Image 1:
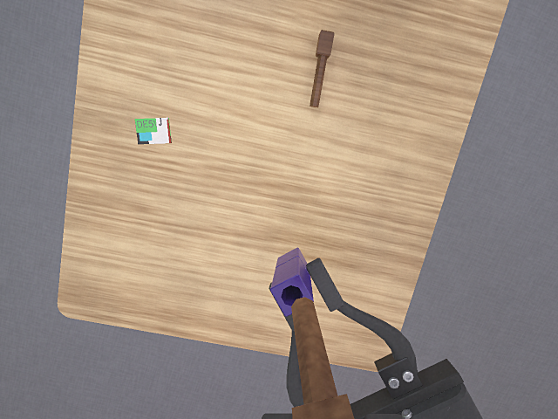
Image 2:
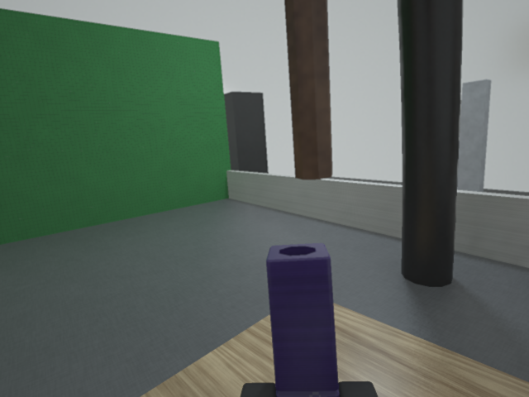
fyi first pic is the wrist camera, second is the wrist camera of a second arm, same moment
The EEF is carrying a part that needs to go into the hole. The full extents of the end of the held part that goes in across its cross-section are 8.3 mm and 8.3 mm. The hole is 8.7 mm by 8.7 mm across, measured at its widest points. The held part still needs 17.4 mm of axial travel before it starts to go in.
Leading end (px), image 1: (303, 307)
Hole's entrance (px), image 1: (291, 295)
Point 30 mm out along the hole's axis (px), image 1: (290, 330)
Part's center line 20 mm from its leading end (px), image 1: (310, 344)
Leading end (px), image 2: (314, 176)
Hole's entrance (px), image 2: (297, 250)
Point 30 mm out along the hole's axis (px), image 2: (288, 123)
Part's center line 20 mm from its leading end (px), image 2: (309, 85)
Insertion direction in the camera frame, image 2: [0.07, 1.00, 0.06]
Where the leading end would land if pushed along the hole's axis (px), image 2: (318, 249)
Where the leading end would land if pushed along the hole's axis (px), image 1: (302, 290)
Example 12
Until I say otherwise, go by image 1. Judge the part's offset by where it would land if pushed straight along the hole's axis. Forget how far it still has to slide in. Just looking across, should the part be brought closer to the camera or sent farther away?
farther away
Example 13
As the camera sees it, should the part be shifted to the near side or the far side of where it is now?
the far side
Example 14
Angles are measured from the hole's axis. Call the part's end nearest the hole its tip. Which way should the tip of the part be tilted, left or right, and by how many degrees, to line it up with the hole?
Right, 5 degrees
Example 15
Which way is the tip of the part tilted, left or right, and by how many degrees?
Left, 5 degrees
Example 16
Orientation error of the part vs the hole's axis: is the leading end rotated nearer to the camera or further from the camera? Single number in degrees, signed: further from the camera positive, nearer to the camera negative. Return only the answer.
-9
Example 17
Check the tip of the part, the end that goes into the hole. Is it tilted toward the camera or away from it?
Toward the camera
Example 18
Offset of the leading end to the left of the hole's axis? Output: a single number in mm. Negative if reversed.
-4.4
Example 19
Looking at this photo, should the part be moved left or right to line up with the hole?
It should be moved left.
